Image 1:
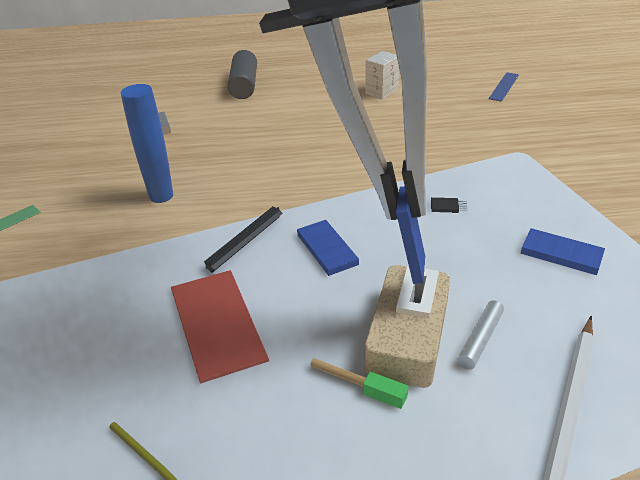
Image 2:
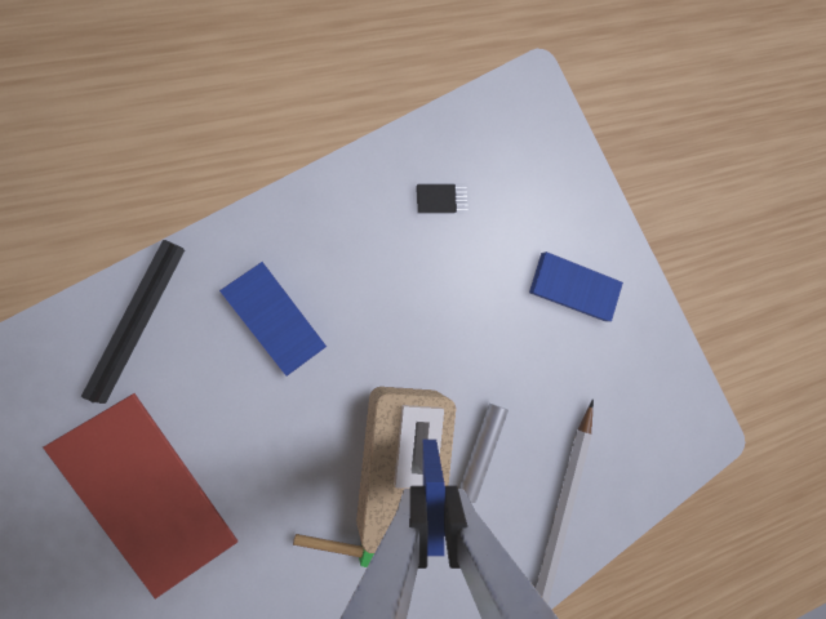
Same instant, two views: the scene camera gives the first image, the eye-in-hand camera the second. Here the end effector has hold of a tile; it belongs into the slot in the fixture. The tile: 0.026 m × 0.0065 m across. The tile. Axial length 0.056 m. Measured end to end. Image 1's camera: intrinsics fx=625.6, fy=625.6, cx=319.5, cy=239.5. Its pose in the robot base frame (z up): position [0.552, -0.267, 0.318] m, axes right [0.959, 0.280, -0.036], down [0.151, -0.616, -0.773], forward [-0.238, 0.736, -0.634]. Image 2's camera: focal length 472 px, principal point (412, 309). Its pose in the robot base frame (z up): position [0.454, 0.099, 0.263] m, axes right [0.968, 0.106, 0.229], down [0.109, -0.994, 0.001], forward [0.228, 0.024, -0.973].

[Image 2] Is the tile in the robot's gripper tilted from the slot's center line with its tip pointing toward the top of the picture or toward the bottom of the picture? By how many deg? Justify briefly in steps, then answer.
Tip at (429, 466)
50 mm back along its center line: (434, 512)
If it were straight, that would be at (465, 511)
The difference has a component of 0.1 px toward the top of the picture
At about 2.74 px/mm, that's 0.1 / 2.74 = 0.0 mm
Its back end leans asin(0.0 / 50) = 0° that way
=> 0°
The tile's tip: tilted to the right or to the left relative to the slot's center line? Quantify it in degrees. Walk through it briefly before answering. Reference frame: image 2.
Tip at (429, 466)
50 mm back along its center line: (434, 512)
If it were straight, that would be at (465, 511)
The difference has a component of 30.2 px to the left
At about 2.63 px/mm, that's 30.2 / 2.63 = 11.5 mm
Its back end leans asin(11.5 / 50) = 13° that way, so its tip points to the right
=> right, 13°
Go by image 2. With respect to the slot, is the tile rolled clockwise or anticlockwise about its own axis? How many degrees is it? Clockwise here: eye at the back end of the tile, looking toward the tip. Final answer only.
anticlockwise, 6°
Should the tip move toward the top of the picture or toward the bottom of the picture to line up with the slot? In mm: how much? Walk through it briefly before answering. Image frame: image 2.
Tip at (429, 466), slot at (420, 448)
Gap along the axis ≈ 19.3 mm
Pushed straight in, it lands at (419, 454)
Its miss has a component of 6.1 px toward the bottom of the picture
Scale that way ≈ 1.96 px/mm
Offset = 6.1 / 1.96 = 3.1 mm
=> up, 3.1 mm
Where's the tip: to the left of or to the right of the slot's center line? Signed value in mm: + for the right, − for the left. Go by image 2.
-0.3
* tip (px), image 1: (419, 269)
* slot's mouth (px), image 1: (418, 288)
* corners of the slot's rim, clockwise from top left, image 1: (416, 274), (426, 276), (420, 303), (409, 301)
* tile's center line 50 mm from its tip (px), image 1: (405, 206)
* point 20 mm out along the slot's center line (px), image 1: (420, 265)
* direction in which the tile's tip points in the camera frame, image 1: [0.26, 0.77, 0.58]
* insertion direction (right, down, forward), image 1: [0.04, 0.77, 0.63]
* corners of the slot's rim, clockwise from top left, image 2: (416, 421), (429, 422), (424, 474), (410, 474)
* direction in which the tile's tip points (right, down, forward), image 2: [0.00, 0.00, 1.00]
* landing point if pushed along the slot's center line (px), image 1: (417, 291)
